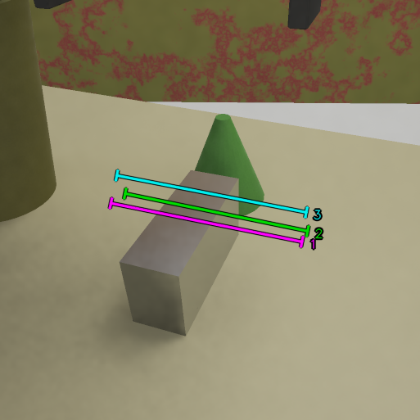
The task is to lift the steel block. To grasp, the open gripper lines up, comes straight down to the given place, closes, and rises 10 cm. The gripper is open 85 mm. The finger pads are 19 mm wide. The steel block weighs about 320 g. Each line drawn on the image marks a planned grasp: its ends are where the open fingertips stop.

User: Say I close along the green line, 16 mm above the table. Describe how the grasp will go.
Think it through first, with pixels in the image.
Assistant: Open fingertips: (125, 193) and (307, 231)
Way in: clear.
The fingers overlap it by 15 mm from their tips.
Width at the pads: 21 mm
Once gripped, the pads press on it head-on.
Weight: about 320 g
Center of mass: (188, 246), 25 mm horizontally from the middle of where it's gripped
The pads can hold that.
Answer: It's held firmly, and lifts cleanly.
